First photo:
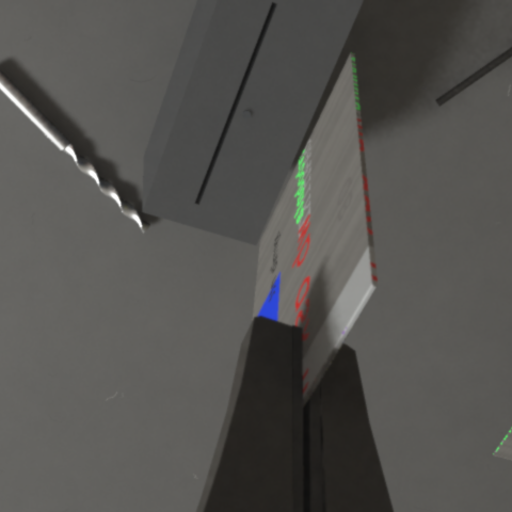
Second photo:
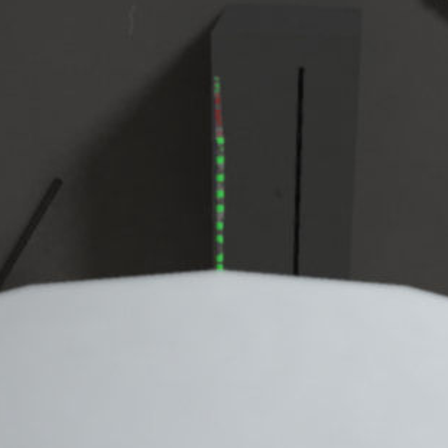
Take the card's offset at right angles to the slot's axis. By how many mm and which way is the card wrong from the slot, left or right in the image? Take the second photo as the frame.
16.3 mm left

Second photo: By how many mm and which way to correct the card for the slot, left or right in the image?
16.3 mm right

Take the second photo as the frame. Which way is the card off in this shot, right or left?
It's off to the left.

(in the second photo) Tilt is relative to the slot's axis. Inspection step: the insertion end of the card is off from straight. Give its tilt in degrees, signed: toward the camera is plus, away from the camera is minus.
-8.8°

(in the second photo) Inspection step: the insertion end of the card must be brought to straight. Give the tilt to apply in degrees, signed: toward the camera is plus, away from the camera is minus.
8.8°

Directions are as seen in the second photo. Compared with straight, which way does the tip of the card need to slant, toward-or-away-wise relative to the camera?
Toward the camera

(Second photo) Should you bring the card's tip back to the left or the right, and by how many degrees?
The right, 5.1°

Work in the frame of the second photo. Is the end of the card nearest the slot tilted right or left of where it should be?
left
